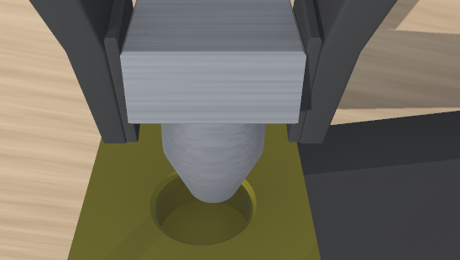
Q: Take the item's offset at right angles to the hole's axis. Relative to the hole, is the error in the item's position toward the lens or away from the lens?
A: Away from the lens
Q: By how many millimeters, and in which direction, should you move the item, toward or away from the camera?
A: 3.5 mm toward the camera
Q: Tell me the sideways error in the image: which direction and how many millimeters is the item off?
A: Right, 2.6 mm
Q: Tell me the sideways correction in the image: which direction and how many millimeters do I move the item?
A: Left, 2.6 mm
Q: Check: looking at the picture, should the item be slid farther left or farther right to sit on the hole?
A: Farther left
